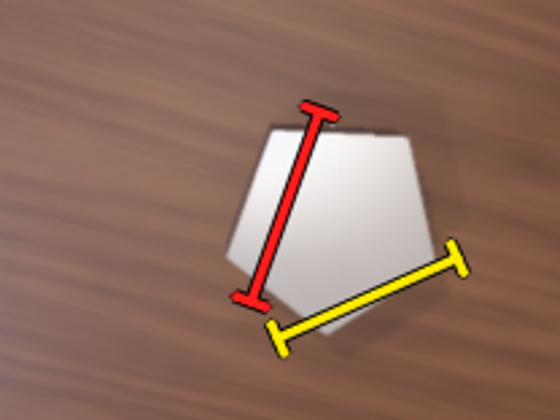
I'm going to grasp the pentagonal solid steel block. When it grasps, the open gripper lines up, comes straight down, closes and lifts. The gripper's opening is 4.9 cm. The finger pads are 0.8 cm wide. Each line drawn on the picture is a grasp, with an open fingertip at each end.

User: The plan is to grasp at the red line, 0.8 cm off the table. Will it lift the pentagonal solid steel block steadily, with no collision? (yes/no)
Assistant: yes
